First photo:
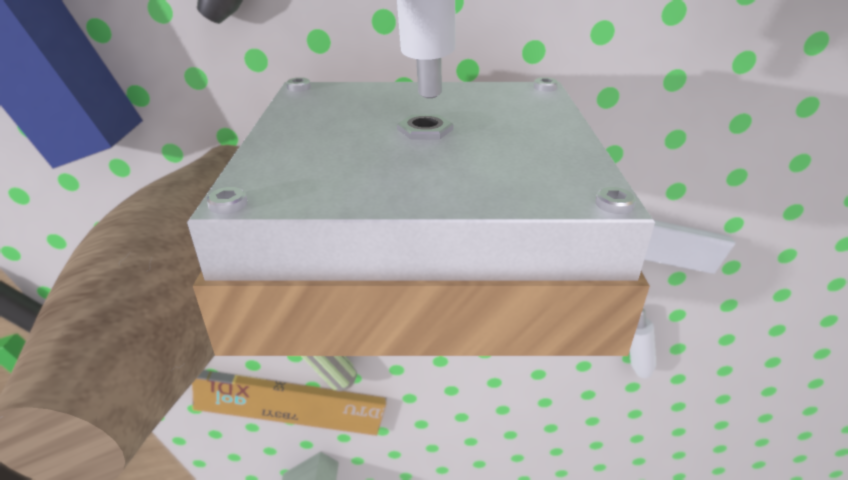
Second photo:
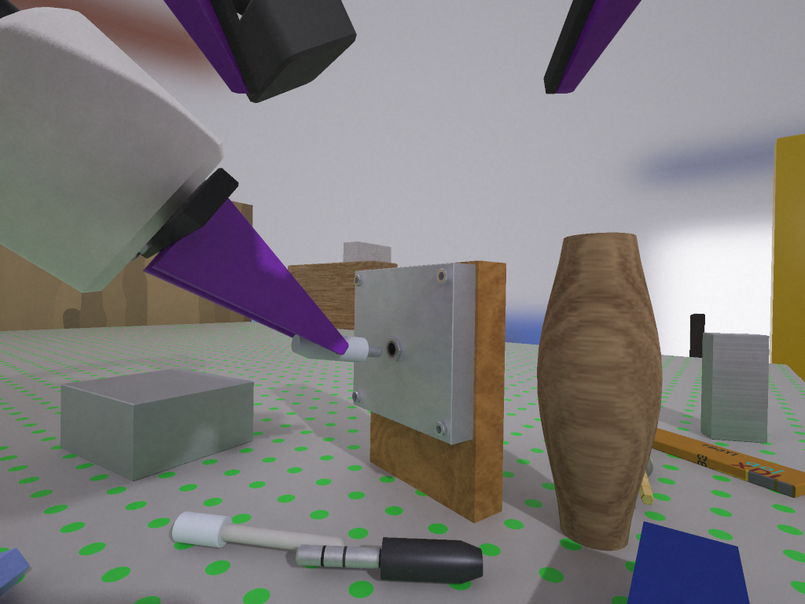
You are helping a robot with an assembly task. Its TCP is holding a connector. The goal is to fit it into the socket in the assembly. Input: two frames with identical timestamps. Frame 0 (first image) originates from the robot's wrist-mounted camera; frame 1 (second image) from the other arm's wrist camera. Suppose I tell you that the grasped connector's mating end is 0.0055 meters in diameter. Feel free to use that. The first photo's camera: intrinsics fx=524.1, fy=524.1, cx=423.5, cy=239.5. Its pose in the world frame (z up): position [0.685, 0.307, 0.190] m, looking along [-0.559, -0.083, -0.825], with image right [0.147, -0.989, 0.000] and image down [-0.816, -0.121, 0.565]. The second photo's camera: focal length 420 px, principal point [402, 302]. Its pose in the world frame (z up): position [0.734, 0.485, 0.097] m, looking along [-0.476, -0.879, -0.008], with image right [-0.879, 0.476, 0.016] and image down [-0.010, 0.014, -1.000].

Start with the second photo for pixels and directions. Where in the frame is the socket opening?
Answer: [391, 349]
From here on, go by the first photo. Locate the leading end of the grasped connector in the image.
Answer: [430, 94]
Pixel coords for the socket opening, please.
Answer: [425, 122]
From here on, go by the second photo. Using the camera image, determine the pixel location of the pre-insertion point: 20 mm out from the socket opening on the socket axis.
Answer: [356, 351]
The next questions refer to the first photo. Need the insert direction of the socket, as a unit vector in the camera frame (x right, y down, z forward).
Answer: [0.00, 0.83, 0.56]
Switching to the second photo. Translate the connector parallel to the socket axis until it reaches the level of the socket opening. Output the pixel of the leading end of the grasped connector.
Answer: [390, 351]
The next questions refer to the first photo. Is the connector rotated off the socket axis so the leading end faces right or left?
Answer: right
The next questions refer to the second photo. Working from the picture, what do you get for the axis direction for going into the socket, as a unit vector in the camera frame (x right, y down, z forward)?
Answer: [0.80, 0.01, 0.60]
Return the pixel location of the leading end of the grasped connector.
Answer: [379, 352]
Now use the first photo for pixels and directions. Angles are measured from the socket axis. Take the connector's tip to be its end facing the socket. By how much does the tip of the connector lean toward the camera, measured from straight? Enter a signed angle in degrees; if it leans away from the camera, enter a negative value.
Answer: -9°
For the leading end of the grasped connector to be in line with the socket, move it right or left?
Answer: left
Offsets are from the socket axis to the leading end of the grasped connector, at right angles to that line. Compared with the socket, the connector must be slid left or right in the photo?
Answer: Left
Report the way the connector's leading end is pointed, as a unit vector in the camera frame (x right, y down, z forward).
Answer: [0.05, 0.73, 0.68]
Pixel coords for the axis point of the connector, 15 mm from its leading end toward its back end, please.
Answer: [427, 29]
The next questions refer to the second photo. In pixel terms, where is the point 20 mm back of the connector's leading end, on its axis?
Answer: [345, 348]
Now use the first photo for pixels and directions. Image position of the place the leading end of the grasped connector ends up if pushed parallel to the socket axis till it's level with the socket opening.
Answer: [430, 120]
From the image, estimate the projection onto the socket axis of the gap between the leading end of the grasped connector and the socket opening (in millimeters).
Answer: 6.3
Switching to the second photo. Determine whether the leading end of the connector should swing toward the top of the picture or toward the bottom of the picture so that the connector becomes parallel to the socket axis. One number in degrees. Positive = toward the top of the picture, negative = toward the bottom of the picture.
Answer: 8
